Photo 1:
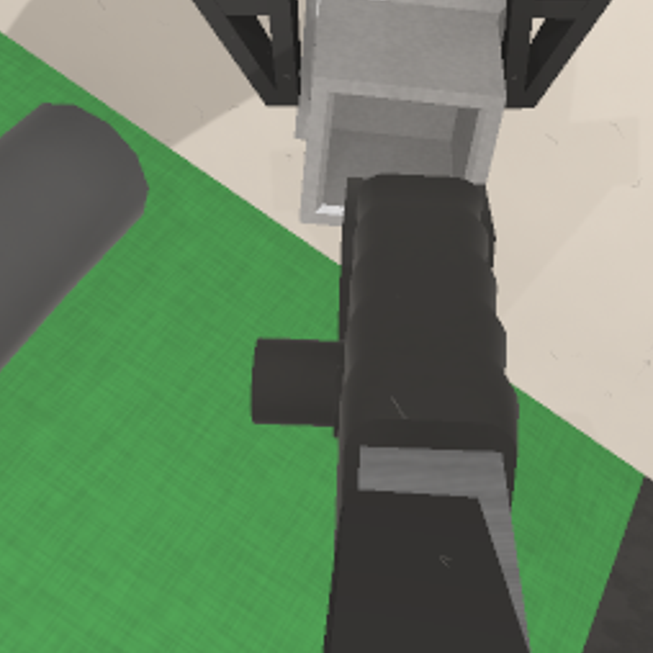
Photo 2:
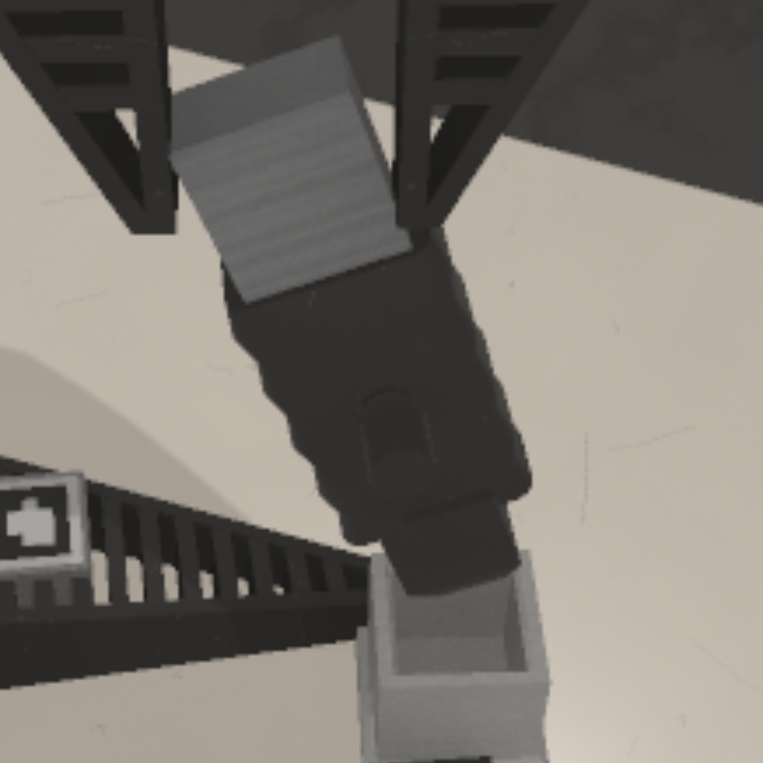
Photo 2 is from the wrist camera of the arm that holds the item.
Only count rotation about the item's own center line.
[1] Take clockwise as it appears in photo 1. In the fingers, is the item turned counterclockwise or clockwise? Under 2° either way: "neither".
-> Counterclockwise
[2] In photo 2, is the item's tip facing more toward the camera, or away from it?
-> Away
